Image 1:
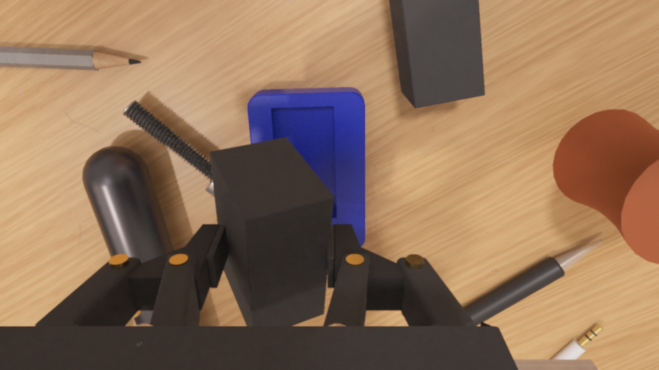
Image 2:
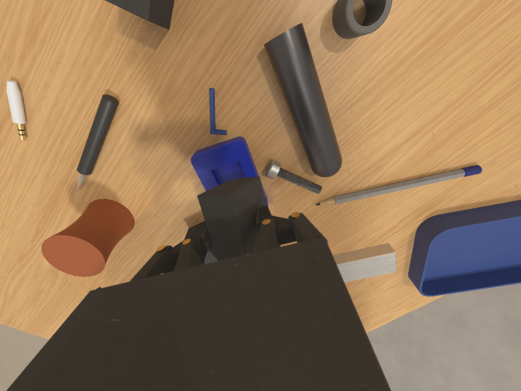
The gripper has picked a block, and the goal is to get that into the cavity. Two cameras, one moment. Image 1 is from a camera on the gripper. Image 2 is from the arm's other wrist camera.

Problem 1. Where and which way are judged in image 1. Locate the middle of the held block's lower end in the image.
(251, 205)
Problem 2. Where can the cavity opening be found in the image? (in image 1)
(305, 165)
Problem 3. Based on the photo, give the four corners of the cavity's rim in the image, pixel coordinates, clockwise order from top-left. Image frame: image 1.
(270, 107), (333, 106), (336, 218), (279, 219)
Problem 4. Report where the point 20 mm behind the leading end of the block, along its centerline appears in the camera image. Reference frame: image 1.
(273, 244)
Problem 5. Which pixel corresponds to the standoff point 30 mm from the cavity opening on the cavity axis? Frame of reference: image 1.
(300, 193)
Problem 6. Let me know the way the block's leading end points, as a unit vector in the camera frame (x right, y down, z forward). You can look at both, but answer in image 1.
[-0.45, -0.55, 0.71]
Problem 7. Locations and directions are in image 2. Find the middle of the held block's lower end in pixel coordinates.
(252, 210)
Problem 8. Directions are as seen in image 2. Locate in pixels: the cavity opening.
(235, 190)
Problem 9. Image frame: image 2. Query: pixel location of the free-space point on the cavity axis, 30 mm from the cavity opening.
(232, 210)
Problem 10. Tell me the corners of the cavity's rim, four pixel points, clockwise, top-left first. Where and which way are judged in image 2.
(210, 170), (239, 161), (258, 209), (232, 216)
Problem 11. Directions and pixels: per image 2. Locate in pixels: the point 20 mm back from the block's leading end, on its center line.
(236, 223)
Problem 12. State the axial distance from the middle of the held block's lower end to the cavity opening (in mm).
38
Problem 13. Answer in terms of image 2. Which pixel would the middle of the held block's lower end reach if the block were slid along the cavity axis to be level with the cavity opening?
(253, 185)
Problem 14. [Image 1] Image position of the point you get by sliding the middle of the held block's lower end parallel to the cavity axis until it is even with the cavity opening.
(266, 167)
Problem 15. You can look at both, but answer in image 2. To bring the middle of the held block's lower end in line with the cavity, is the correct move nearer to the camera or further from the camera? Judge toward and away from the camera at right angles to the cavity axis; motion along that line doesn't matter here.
Further
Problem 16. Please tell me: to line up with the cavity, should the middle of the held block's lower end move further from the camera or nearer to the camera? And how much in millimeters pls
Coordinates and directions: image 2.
7 mm further
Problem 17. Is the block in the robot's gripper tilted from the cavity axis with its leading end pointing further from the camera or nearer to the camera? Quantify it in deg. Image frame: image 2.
4.1° further
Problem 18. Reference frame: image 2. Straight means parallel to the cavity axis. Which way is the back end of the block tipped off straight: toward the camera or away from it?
The back end is tipped toward the camera.
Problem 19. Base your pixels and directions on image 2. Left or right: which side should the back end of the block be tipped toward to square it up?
Right
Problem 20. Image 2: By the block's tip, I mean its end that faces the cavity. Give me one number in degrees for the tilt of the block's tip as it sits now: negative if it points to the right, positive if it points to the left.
-30.6°
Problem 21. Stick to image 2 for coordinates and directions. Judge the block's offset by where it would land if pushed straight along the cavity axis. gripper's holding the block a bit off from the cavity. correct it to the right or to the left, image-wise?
to the left
